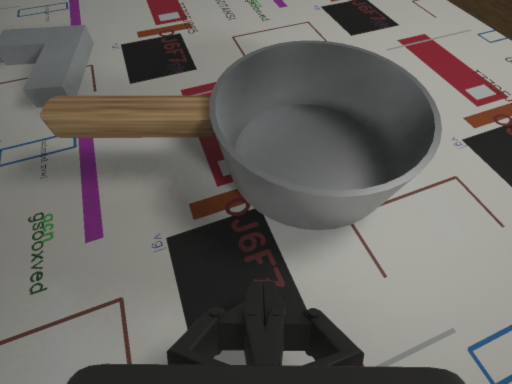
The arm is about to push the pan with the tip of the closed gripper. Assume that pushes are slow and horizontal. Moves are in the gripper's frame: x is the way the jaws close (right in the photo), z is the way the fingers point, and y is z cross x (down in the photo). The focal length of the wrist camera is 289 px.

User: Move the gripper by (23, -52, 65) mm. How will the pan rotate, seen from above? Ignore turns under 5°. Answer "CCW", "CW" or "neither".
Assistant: neither

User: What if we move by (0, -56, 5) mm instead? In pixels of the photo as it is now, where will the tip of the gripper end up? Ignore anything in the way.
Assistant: (264, 182)
